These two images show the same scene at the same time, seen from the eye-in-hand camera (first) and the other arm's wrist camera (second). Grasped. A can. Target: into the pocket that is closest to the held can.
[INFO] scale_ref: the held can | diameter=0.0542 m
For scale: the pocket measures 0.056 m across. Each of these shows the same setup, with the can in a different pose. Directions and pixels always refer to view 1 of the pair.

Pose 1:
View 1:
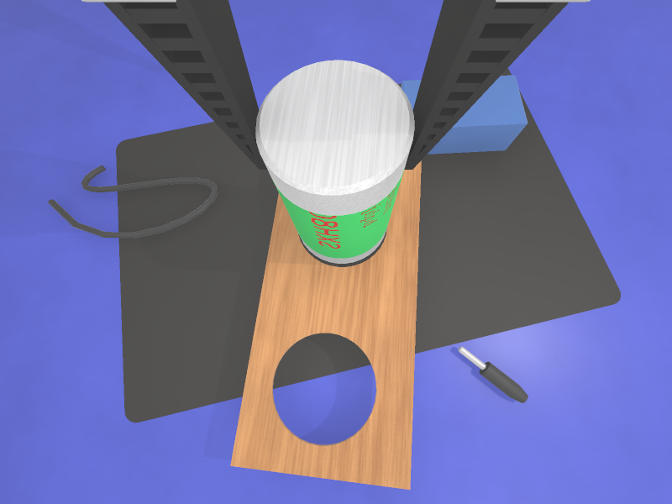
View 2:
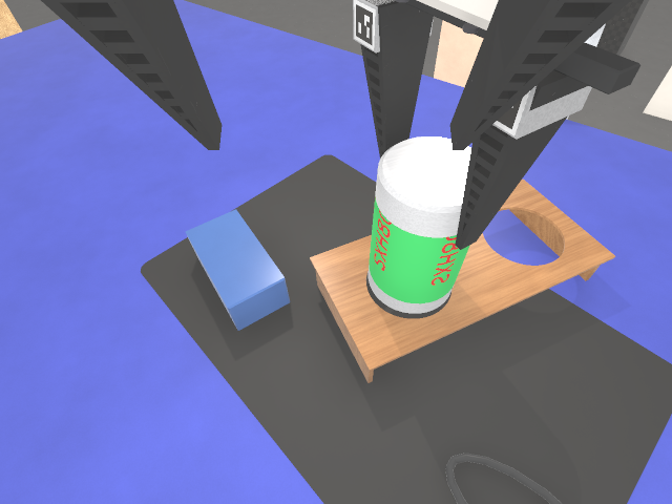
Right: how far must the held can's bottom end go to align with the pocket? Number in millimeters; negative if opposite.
0.0
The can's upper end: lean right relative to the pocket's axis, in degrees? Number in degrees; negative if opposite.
-2
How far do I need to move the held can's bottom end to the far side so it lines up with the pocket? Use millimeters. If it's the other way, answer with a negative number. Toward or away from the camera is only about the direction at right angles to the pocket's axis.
0.2
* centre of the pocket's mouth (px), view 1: (342, 223)

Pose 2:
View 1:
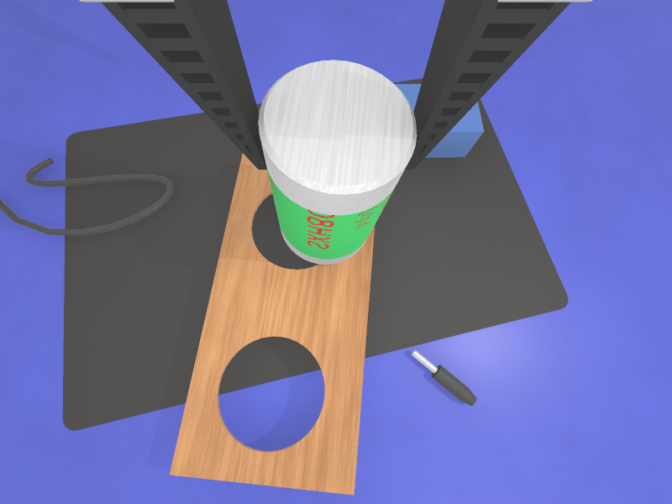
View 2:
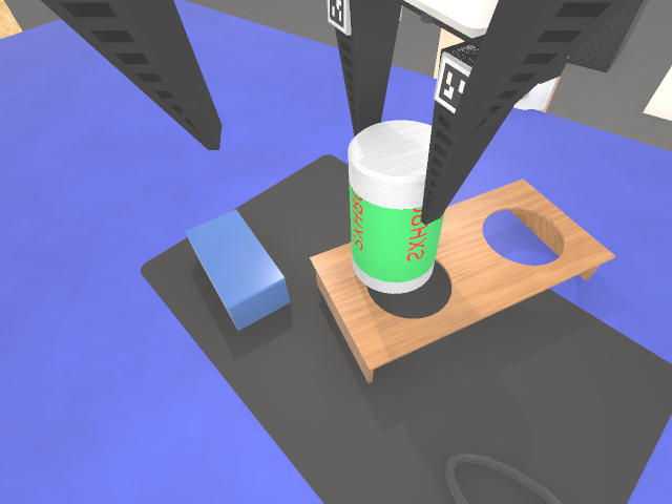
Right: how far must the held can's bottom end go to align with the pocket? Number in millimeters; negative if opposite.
-17.0
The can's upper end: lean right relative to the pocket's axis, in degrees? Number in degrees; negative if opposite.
3
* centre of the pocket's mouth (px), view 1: (297, 225)
